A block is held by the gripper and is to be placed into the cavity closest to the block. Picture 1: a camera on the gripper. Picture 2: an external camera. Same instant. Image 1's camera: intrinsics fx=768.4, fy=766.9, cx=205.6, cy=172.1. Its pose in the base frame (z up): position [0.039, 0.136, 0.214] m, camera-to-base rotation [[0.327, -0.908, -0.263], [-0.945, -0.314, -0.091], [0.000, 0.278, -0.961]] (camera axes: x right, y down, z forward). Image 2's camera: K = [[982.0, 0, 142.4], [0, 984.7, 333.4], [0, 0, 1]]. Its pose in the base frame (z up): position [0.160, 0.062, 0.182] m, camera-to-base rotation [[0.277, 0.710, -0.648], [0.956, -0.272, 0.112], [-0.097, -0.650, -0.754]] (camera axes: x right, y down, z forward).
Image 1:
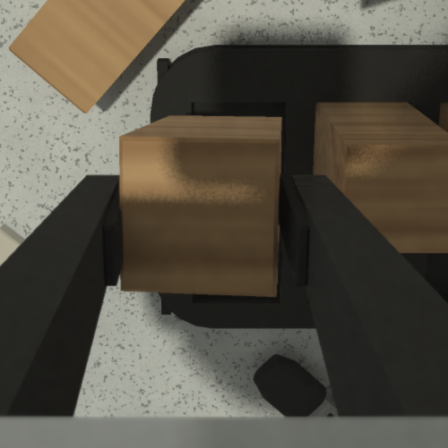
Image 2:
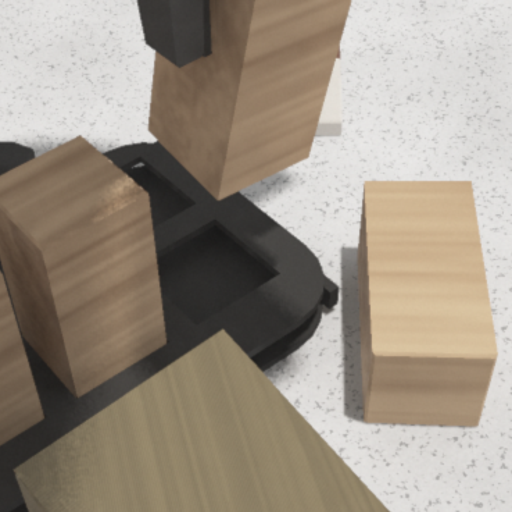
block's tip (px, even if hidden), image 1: [225, 171]
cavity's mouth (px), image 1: [238, 148]
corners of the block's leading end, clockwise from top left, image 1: [173, 118], [278, 119], [276, 224], [173, 221]
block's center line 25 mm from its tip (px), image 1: [215, 187]
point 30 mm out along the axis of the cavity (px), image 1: [243, 178]
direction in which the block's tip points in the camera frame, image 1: [0.10, -0.13, 0.99]
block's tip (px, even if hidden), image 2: [227, 146]
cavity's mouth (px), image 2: [206, 269]
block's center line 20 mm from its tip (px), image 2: [241, 72]
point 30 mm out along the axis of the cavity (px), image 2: [199, 178]
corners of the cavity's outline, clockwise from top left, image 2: [133, 265], [215, 218], [280, 273], [196, 325]
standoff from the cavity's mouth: 39.7 mm
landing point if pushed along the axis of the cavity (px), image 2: [232, 270]
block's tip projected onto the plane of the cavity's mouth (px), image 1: [221, 132]
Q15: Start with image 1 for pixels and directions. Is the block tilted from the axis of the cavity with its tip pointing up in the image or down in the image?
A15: down
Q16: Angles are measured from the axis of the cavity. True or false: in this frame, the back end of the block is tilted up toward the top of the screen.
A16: True
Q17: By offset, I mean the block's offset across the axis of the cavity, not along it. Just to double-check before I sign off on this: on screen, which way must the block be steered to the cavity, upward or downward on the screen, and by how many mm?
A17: Downward, 4.7 mm
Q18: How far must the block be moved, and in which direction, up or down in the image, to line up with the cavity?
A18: 4.7 mm down
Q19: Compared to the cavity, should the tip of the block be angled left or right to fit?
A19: Left.
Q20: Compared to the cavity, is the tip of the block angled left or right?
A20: Right.
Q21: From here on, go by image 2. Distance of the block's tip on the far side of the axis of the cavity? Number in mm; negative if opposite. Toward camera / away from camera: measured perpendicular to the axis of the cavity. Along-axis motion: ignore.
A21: -1.0
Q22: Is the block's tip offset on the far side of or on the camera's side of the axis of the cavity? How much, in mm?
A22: 1.0 mm to the camera's side
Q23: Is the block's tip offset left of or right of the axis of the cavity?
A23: right
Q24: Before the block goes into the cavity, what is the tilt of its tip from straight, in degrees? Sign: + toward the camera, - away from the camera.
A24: -3°
